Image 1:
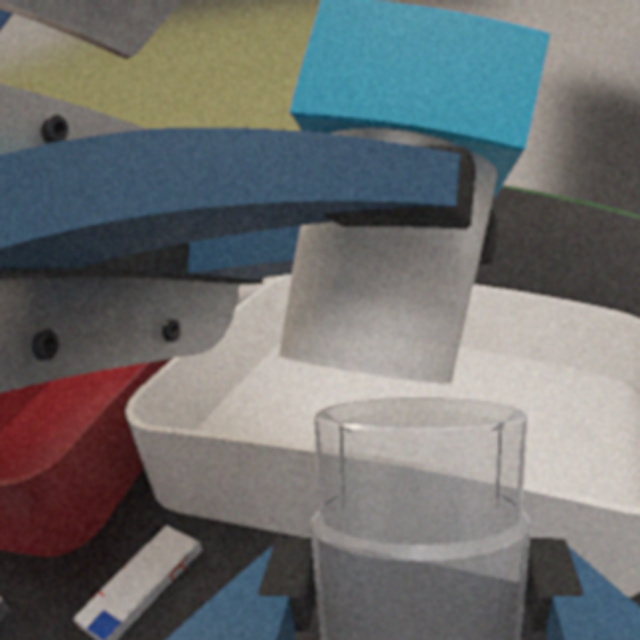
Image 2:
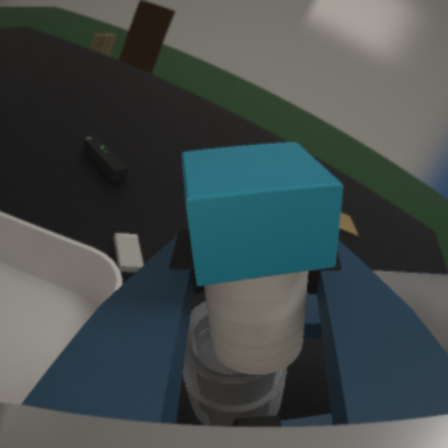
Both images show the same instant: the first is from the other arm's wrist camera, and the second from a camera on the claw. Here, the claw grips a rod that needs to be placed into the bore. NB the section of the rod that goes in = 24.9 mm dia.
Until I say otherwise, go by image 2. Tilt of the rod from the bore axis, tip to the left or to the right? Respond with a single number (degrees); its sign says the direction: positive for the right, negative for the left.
2

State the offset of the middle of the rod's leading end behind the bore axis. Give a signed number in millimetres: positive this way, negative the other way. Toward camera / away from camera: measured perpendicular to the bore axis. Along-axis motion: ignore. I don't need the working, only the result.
-6.6

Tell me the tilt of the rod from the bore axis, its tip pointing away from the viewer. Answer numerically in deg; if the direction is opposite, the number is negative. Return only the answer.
-11

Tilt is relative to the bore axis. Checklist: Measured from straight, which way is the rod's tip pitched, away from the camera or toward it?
The tip is pitched 11° toward the camera.
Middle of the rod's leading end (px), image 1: [366, 366]
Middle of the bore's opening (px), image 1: [420, 409]
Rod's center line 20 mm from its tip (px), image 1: [392, 231]
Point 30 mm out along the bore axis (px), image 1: [420, 217]
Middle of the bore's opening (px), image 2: [232, 334]
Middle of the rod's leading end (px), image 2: [257, 339]
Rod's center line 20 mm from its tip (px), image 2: [255, 281]
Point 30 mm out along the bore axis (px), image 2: [229, 264]
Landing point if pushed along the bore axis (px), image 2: [256, 353]
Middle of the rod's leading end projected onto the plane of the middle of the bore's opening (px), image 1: [367, 415]
